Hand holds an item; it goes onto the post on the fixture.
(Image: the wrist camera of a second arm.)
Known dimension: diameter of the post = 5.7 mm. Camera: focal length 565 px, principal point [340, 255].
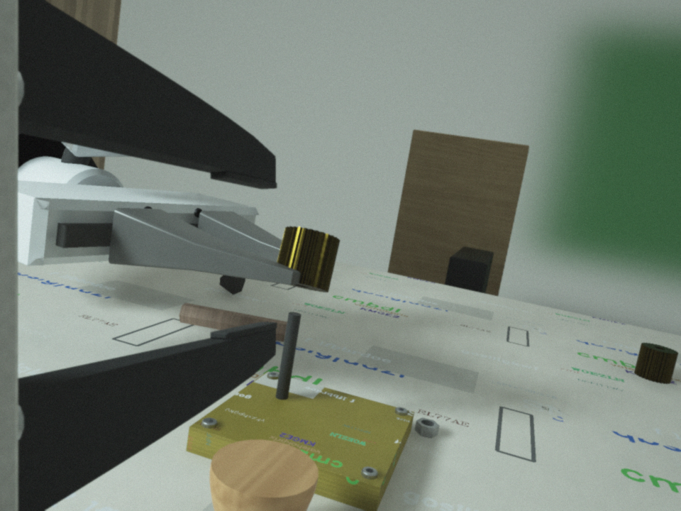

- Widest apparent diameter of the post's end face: 13 px
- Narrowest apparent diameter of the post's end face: 3 px
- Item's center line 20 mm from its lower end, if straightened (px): [307, 241]
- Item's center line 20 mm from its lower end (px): [310, 242]
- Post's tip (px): [294, 313]
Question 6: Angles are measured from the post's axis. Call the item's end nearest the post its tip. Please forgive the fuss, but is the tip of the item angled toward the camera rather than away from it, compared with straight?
Yes
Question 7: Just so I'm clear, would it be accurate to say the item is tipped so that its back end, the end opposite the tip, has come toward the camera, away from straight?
No
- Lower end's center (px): [300, 285]
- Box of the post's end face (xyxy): [288, 311, 301, 315]
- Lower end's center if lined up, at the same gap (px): [299, 285]
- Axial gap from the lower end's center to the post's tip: 13.0 mm
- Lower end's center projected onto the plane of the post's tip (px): [296, 314]
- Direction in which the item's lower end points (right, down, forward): [-0.22, 0.97, -0.14]
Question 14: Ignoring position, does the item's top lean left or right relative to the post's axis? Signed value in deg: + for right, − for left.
4
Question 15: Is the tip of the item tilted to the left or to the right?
The tip is tilted to the left.
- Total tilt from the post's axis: 17°
